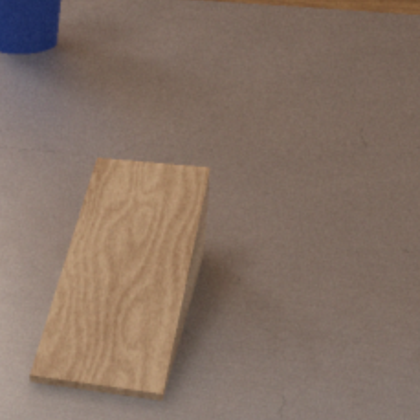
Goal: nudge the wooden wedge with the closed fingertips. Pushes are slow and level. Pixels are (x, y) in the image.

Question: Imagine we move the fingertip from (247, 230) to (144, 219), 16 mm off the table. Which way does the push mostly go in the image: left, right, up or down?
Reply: left

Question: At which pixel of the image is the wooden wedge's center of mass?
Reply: (134, 261)

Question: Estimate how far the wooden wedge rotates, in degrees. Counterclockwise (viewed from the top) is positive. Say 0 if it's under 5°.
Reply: 32
